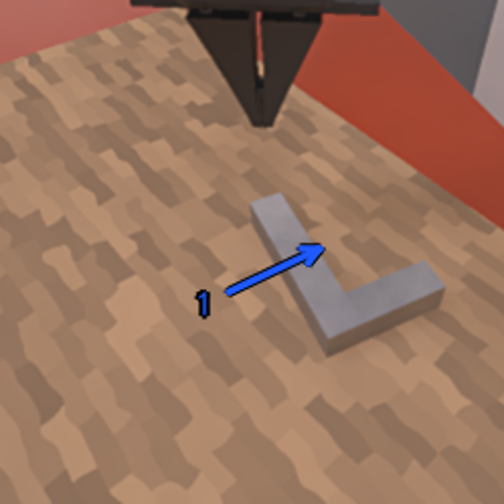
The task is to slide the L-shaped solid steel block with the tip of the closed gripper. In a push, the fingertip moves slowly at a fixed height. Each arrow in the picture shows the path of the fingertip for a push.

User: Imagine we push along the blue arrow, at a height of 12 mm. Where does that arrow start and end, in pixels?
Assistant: From (228, 292) to (319, 249)

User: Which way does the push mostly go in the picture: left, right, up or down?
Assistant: right

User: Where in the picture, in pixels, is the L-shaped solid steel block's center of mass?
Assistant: (331, 278)

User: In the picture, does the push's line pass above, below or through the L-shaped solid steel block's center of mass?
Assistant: Above it

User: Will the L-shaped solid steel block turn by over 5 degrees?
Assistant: Yes.
